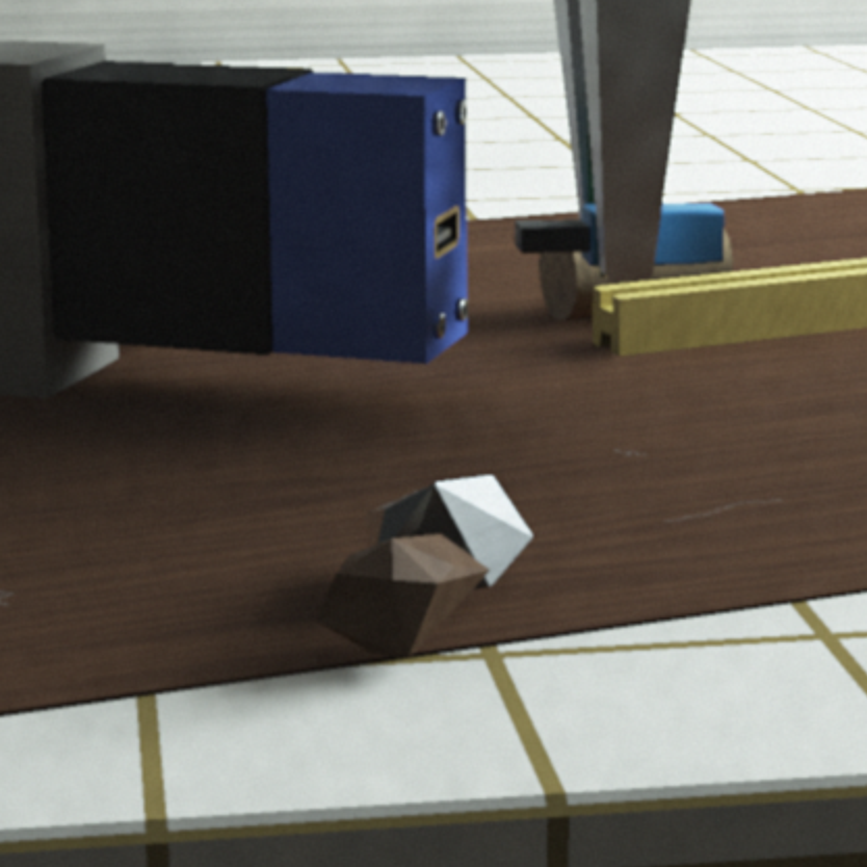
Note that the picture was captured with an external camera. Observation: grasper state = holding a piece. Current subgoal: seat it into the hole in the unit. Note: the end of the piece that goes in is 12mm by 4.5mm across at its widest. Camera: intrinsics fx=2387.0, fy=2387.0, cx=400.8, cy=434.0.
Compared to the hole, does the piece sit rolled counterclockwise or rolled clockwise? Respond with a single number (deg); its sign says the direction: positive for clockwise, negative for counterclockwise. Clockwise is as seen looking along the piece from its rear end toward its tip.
5
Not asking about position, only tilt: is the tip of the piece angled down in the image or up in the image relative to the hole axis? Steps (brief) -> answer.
Tip at (517, 237)
30 mm back along its center line: (688, 233)
If it were straight, that would be at (687, 246)
The difference has a component of 13.7 px up in the image
At about 5.82 px/mm, that's 13.7 / 5.82 = 2.4 mm
Its rear end leans asin(2.4 / 30) = 5° that way, so its tip points down in the image
Answer: down
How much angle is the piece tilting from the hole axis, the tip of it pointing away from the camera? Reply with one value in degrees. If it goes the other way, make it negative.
-21
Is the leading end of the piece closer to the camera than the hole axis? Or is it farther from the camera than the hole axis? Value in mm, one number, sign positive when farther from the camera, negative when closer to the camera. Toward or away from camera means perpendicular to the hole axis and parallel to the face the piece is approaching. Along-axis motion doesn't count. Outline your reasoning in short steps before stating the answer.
Tip at (517, 237), hole at (446, 231)
Gap along the axis ≈ 12.9 mm
Pushed straight in, it lands at (446, 232)
Its miss has a component of 0.1 px farther from the camera
Scale that way ≈ 1.66 px/mm
Offset = 0.1 / 1.66 = 0.1 mm
Answer: 0.1
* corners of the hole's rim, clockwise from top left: (435, 224), (457, 210), (457, 239), (435, 253)
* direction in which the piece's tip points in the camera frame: [-1.00, 0.03, -0.05]
